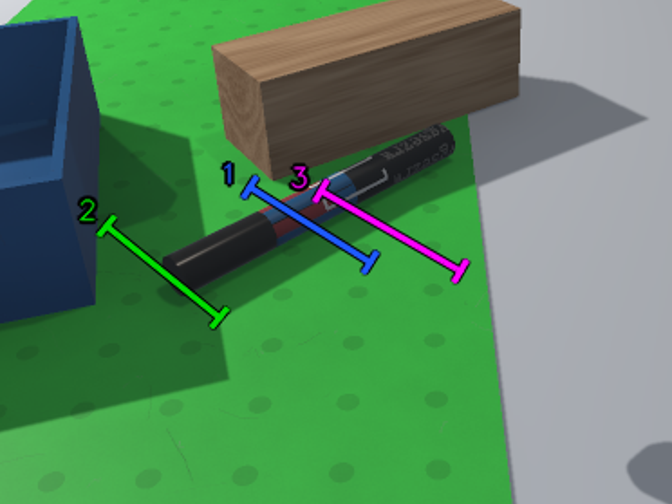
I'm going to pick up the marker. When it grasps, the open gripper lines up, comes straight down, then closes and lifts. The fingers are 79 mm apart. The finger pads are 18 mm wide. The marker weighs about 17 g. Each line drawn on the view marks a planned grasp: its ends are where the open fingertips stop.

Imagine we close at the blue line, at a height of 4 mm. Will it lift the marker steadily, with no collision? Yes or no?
Yes
